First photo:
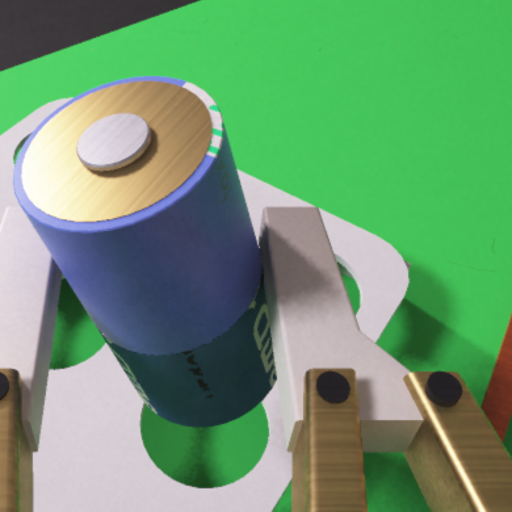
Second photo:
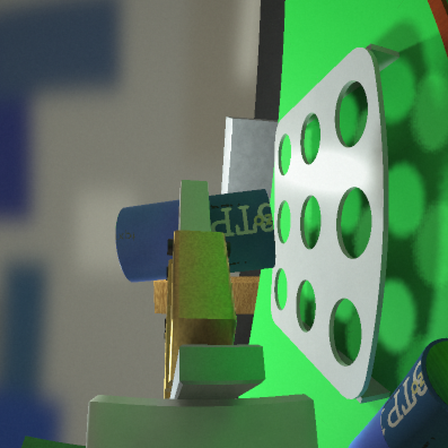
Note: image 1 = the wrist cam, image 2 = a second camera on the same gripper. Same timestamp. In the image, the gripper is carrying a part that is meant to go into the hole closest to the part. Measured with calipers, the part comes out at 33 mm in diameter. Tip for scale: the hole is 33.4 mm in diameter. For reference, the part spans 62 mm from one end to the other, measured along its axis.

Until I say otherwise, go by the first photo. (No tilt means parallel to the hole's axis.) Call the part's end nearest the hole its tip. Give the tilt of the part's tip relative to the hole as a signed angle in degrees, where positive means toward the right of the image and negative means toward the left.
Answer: +12.8°

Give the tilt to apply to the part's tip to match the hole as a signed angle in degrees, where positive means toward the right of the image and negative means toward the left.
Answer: -12.8°

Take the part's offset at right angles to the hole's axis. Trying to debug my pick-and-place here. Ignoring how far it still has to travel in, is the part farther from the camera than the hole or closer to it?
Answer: Closer

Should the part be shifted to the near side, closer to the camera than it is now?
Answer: No
